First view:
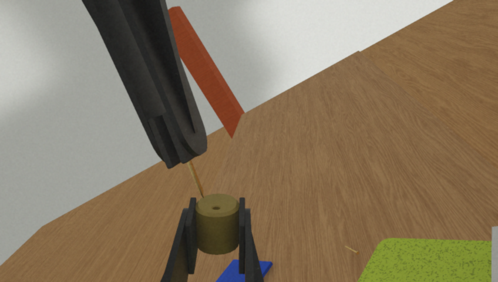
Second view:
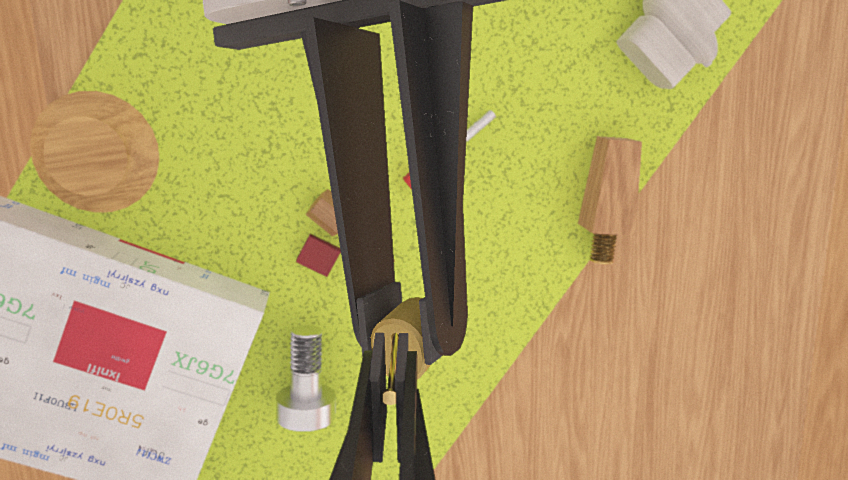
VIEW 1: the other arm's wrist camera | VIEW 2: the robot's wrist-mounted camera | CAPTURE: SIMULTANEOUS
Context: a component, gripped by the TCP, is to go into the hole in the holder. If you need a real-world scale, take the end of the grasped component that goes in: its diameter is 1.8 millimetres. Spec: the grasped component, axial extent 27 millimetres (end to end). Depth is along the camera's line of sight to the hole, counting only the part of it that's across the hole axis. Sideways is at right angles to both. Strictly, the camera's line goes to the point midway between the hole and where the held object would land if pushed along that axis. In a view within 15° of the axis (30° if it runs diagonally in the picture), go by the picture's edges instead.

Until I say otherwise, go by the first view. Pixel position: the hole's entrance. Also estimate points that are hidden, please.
[216, 207]

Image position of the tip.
[203, 198]

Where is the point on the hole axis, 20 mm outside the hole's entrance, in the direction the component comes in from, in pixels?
[215, 158]

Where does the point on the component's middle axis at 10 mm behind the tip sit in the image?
[193, 173]

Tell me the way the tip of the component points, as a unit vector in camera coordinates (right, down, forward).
[0.36, 0.93, 0.11]

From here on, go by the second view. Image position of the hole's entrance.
[395, 339]

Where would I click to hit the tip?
[396, 332]

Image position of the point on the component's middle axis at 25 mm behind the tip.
[390, 393]

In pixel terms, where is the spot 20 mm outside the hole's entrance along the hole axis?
[360, 372]

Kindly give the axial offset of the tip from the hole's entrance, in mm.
6.3 mm

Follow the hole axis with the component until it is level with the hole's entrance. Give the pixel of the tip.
[406, 323]

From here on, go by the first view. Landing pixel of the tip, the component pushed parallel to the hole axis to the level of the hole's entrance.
[204, 213]

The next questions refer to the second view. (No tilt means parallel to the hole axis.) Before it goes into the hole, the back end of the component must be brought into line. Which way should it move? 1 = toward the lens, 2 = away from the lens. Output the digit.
2

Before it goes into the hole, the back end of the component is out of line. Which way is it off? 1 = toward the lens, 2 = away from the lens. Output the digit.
1

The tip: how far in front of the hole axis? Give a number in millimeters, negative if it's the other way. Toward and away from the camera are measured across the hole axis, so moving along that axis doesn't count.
6.3

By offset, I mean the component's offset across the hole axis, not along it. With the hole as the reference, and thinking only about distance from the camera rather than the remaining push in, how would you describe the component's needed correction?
Further from the camera

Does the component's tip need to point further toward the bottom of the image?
Yes

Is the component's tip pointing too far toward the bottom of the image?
No

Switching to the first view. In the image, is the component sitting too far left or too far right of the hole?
Left

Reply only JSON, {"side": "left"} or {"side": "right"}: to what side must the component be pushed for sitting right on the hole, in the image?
{"side": "right"}
